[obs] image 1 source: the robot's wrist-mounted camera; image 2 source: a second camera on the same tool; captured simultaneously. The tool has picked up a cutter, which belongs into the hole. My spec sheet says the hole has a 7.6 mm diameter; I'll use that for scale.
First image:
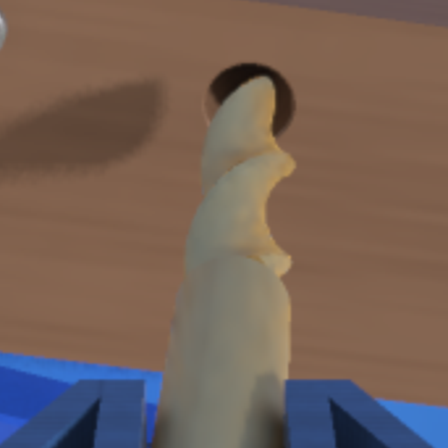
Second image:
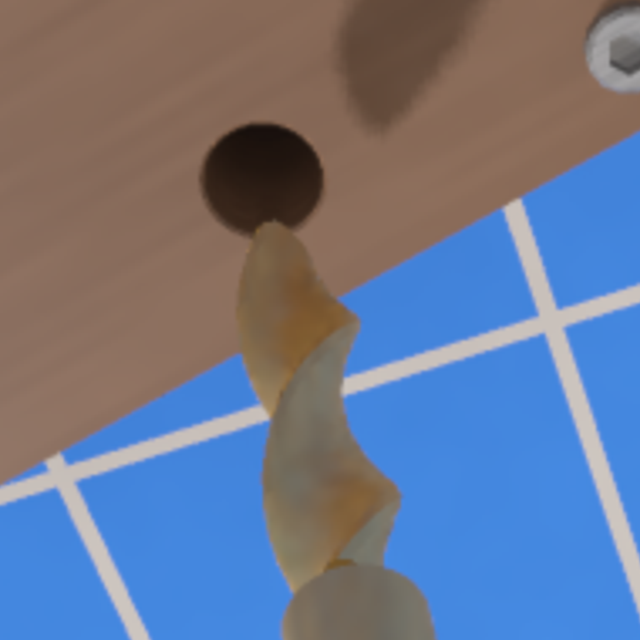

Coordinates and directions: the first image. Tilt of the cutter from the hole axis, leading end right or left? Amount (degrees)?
right, 2°
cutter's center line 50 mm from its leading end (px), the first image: [221, 416]
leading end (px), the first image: [252, 116]
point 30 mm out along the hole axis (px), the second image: [258, 407]
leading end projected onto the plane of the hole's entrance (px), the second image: [288, 214]
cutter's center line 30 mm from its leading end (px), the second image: [342, 552]

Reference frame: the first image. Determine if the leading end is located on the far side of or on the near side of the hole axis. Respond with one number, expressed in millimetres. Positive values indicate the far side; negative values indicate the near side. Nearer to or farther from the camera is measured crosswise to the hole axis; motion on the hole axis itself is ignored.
-2.8

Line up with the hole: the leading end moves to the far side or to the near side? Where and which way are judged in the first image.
far side
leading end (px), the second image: [288, 270]
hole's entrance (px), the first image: [248, 105]
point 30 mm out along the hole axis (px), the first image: [248, 281]

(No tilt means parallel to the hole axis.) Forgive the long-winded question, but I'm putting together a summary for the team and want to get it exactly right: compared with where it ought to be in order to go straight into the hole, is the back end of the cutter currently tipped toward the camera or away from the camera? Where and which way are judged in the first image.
Toward

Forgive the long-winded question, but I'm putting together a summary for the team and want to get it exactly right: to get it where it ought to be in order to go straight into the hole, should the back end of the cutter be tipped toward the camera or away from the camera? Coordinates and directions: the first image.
Away
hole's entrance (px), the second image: [263, 181]
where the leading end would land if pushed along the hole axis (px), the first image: [252, 75]

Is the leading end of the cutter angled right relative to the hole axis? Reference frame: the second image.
no

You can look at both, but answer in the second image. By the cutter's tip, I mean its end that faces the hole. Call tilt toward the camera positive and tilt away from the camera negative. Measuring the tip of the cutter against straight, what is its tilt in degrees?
+3°

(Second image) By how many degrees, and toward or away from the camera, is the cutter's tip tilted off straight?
3 degrees, toward the camera.

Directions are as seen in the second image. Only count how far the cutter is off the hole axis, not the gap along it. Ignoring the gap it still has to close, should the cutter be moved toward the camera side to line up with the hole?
Yes

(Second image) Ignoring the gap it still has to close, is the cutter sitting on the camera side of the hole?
No
